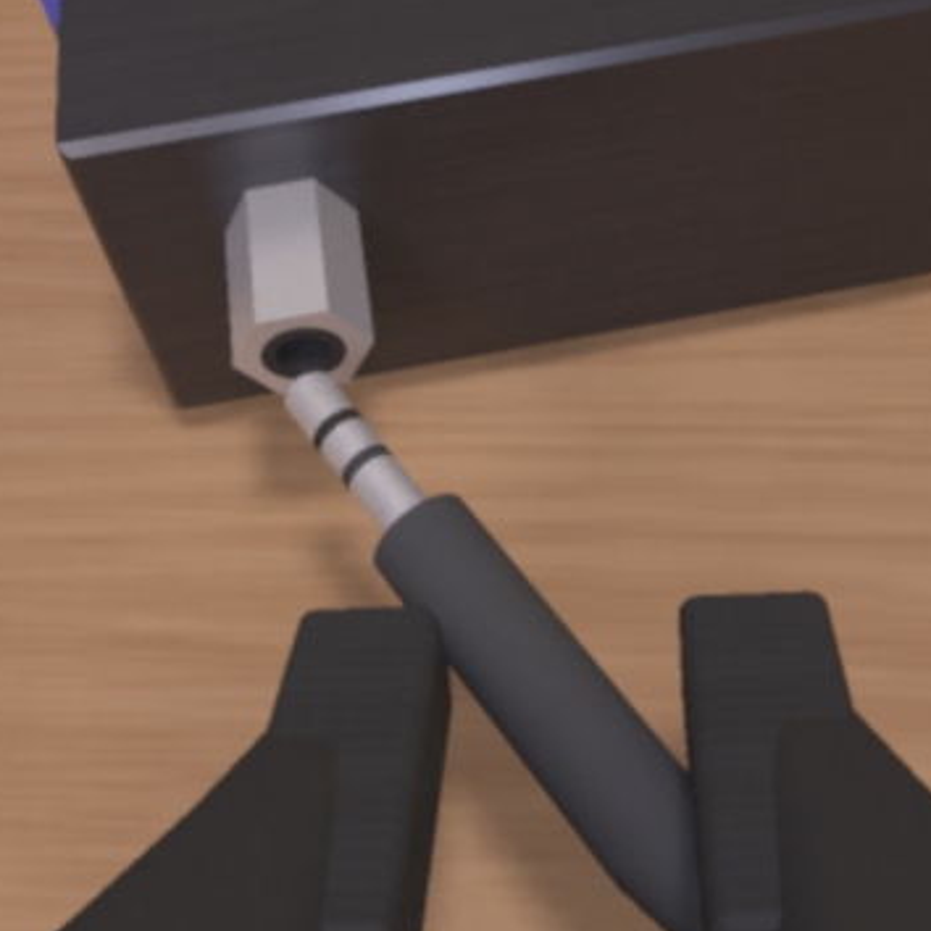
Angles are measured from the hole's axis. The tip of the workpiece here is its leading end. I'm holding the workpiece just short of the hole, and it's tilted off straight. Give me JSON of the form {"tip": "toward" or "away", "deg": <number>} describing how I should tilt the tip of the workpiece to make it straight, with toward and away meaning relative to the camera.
{"tip": "toward", "deg": 4}

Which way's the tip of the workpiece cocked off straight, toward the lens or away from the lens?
Away

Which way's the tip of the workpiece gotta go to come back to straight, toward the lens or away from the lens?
Toward

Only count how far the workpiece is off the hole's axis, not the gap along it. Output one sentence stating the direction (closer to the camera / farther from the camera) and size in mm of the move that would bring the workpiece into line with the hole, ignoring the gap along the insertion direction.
Move it 2.4 mm farther from the camera.

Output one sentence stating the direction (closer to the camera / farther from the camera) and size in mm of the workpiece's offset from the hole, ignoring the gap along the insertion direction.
The workpiece is 2.4 mm closer to the camera.

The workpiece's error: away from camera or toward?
Toward the camera.

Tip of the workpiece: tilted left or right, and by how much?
Left by 26°

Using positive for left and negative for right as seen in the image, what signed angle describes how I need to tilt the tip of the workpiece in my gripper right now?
-26°

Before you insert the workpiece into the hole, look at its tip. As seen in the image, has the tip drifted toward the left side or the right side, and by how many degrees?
The left side, 26 degrees
